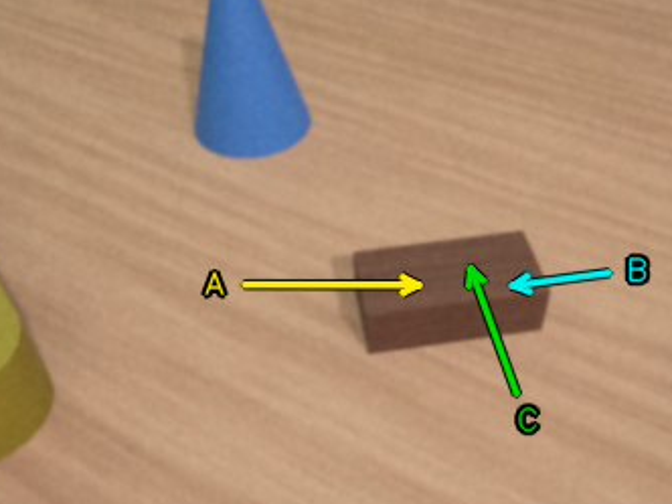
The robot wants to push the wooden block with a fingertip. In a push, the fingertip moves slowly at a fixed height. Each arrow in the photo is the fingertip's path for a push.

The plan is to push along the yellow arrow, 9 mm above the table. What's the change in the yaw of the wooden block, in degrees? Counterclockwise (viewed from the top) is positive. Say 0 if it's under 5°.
0
